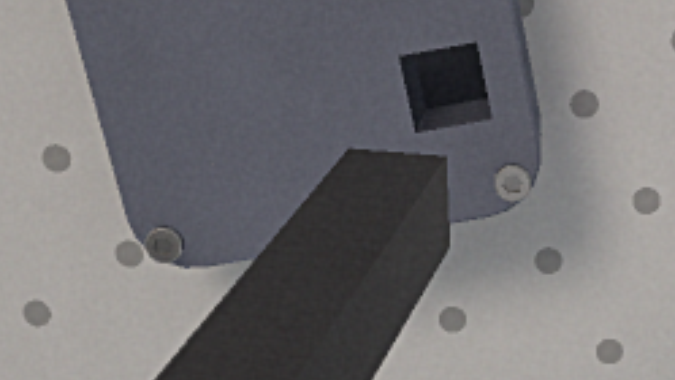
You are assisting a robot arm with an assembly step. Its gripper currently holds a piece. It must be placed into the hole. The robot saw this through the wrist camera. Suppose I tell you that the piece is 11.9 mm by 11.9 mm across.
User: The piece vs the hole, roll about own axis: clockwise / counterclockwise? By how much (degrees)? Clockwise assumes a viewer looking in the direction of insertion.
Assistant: clockwise, 11.3°
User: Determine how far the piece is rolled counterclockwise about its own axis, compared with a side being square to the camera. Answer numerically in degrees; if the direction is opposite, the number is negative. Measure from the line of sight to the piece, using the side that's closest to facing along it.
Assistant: +34.0
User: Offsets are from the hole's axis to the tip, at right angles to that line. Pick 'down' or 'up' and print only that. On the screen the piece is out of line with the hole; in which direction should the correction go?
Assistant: up
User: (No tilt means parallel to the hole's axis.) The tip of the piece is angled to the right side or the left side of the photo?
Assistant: It is angled to the right side.
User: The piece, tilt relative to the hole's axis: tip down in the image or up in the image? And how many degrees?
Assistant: up, 10.2°
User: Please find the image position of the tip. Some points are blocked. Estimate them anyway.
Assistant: x=402, y=195
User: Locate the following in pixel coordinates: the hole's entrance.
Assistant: x=446, y=88
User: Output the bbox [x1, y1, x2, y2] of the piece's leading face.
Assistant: [358, 152, 445, 236]
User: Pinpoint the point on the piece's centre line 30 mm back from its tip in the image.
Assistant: x=314, y=319
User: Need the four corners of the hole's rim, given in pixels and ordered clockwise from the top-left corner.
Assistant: x=398, y=56, x=477, y=41, x=492, y=119, x=415, y=133
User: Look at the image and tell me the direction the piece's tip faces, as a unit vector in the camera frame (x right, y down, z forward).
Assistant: [0.18, -0.44, 0.88]
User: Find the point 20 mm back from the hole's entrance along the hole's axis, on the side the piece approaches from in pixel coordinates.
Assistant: x=436, y=112
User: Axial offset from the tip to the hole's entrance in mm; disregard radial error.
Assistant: Hard to tell when looking along the axis: probably 57 to 81 mm. A look from the side would help.
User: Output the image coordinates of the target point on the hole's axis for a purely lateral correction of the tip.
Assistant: x=406, y=188
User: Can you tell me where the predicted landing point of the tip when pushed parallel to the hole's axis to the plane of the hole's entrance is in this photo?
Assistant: x=442, y=93
